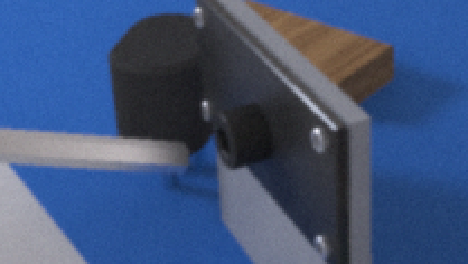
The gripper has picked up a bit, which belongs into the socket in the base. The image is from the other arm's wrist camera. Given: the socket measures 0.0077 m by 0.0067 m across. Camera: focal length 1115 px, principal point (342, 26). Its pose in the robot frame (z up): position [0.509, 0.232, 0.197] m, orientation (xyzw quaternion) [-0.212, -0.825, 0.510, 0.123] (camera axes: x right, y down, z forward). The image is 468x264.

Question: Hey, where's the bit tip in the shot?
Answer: (183, 158)
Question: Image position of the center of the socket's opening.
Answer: (223, 141)
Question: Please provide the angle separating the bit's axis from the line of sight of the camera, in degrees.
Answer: 64
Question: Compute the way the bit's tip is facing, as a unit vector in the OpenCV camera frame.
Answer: [0.82, 0.13, 0.55]
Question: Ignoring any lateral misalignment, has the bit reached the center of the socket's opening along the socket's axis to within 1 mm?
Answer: No
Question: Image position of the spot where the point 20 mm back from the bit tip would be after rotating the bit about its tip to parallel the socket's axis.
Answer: (101, 182)
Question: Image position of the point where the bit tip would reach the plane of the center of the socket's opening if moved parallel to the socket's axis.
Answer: (223, 146)
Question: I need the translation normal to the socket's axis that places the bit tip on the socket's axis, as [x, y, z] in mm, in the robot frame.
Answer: [0.0, 0.1, 1.5]
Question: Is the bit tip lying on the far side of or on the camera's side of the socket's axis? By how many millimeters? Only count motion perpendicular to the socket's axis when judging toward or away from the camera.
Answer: 0.9 mm to the far side
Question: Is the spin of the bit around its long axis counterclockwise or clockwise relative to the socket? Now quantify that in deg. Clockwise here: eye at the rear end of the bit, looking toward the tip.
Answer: Unclear from this view: somewhere between 30° clockwise and 4° counterclockwise. I'd look again from closer, or from another side.
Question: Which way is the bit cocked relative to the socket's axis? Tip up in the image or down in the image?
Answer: Down
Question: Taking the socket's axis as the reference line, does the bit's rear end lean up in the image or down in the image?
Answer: Up
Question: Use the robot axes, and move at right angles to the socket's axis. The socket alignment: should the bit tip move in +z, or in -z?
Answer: +z
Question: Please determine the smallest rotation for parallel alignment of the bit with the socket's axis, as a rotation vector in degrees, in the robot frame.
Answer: [0, 22, 0]
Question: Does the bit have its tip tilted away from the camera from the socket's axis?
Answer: Yes
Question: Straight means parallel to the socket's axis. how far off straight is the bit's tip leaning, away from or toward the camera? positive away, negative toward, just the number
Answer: +13°
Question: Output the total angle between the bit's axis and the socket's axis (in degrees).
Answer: 22
